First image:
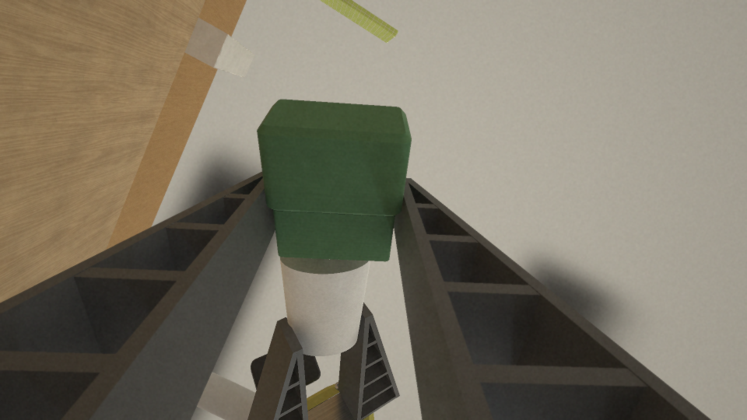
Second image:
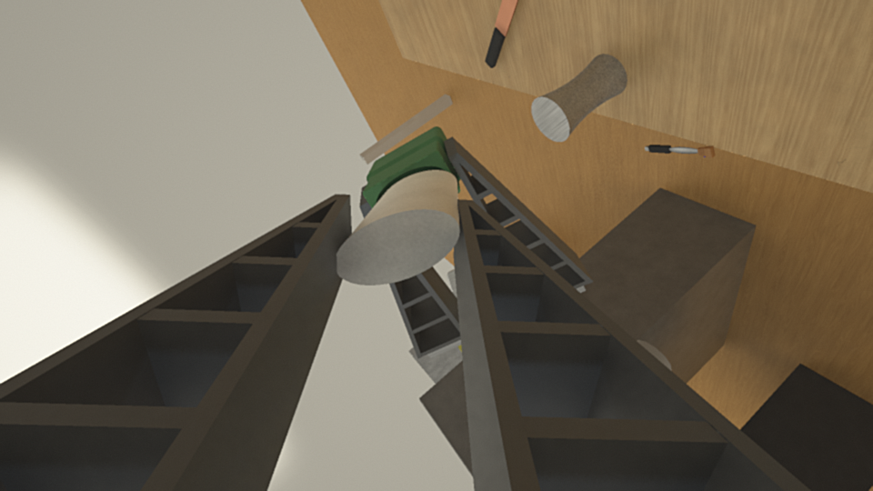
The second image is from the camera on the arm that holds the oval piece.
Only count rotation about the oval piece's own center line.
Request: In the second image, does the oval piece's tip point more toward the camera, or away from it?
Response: Away
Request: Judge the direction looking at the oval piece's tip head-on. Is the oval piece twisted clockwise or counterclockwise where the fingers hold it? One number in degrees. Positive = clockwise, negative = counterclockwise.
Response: 25
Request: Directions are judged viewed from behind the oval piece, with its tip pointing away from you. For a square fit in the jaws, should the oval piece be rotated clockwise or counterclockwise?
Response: Clockwise
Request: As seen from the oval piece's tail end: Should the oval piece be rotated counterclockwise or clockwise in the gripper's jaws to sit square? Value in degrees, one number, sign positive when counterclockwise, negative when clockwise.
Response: -25
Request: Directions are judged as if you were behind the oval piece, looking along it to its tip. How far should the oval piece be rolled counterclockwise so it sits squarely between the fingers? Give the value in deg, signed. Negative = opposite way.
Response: -25
